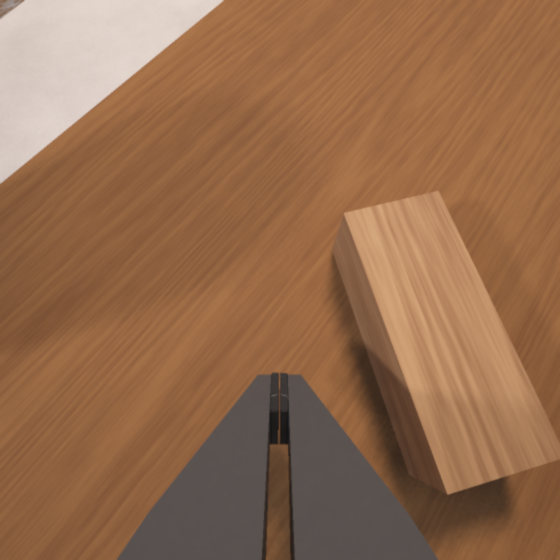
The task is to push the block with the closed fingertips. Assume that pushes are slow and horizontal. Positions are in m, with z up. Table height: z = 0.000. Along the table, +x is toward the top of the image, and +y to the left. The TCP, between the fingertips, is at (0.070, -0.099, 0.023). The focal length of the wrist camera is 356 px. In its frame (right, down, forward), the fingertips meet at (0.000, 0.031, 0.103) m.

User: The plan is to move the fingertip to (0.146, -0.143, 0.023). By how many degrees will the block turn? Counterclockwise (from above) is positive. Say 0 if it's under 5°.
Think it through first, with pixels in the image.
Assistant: The push goes from (279, 388) to (402, 167).
In the image, it goes mostly up.
The center of mass is at (423, 330). Projected to the push's height, it's at (435, 324).
The push's line passes left of the center of mass.
Pushing up, left of the center of mass, turns it clockwise.
Answer: -29
